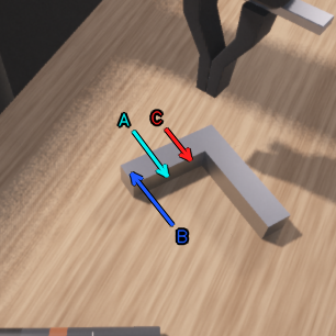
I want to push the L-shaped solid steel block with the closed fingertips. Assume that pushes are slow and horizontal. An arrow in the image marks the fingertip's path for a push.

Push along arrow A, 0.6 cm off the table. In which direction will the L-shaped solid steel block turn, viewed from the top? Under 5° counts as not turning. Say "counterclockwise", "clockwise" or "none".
counterclockwise

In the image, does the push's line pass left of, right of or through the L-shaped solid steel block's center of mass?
Left of it

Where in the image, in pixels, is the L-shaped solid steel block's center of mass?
(206, 173)

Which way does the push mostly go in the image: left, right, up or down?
down
